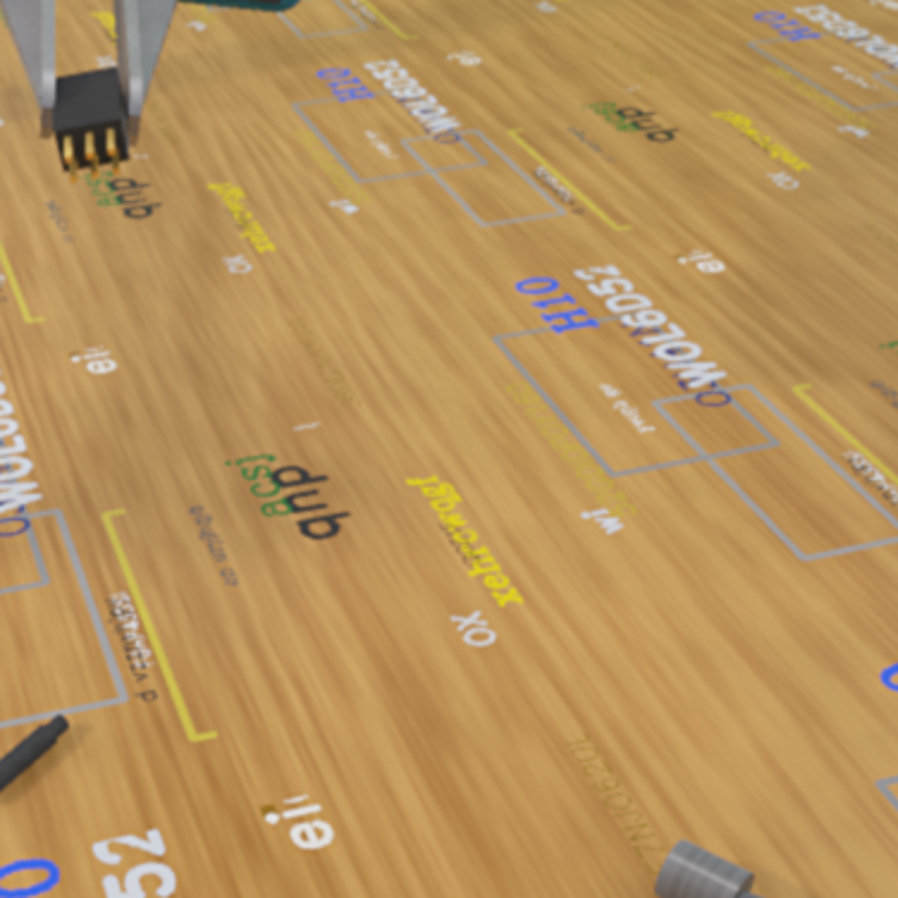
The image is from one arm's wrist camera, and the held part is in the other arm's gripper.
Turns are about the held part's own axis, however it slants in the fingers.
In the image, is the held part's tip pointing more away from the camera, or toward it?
toward
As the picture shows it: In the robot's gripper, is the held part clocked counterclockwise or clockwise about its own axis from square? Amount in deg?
17 degrees counterclockwise
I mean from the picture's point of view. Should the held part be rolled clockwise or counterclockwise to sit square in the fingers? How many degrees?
17 degrees clockwise
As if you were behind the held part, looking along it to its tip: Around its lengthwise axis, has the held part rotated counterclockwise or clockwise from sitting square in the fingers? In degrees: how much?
17 degrees clockwise
